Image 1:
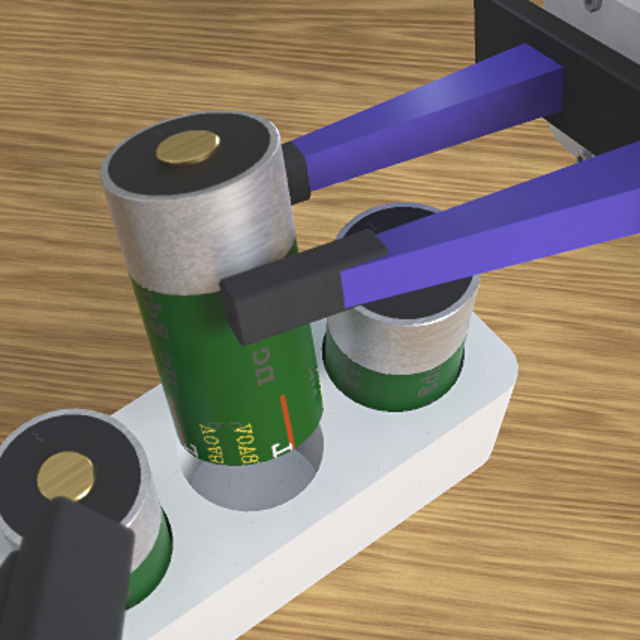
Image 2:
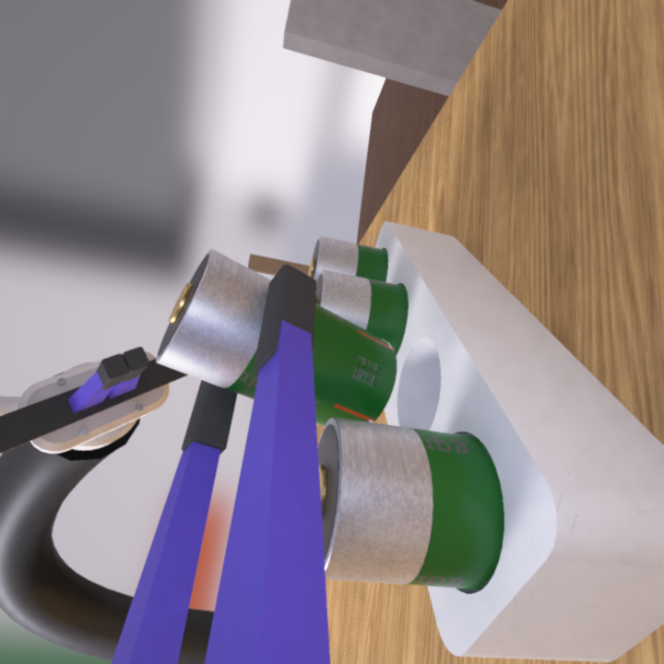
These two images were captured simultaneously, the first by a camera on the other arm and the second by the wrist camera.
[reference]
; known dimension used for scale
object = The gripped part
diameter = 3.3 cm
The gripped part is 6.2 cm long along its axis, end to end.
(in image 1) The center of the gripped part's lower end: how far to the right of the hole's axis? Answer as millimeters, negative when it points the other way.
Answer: 0.5
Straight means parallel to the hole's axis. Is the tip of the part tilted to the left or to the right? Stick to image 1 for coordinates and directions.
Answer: The tip is tilted to the right.
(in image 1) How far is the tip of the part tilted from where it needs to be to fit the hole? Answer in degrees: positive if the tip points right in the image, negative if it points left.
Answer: +6°
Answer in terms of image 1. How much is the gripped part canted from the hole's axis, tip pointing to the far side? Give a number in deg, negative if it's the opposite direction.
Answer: -21
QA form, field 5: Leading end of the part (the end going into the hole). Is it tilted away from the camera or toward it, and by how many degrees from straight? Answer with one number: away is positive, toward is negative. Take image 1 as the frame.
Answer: -21°
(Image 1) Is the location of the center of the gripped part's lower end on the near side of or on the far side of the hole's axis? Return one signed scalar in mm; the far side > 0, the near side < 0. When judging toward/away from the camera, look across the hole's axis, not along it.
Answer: -2.6
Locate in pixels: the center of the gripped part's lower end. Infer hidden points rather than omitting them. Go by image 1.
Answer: (249, 416)
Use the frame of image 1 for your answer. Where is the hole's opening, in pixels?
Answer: (250, 445)
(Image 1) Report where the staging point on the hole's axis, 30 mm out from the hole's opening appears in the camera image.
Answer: (243, 375)
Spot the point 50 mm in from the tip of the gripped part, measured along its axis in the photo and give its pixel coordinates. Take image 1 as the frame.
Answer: (201, 208)
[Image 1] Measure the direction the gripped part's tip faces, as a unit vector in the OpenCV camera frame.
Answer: [0.17, 0.67, 0.72]
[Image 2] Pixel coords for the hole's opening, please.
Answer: (416, 389)
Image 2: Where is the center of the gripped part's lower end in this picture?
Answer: (363, 385)
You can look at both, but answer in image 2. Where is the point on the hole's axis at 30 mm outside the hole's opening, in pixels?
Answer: (327, 375)
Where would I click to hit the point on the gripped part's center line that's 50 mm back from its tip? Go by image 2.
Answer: (221, 321)
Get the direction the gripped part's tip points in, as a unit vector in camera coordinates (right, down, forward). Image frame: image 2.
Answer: [0.81, 0.41, 0.41]
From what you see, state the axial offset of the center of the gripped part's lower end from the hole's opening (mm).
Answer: 17.4 mm
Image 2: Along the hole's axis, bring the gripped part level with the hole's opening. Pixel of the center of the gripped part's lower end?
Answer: (413, 393)
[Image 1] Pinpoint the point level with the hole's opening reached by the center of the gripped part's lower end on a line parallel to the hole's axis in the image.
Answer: (253, 454)
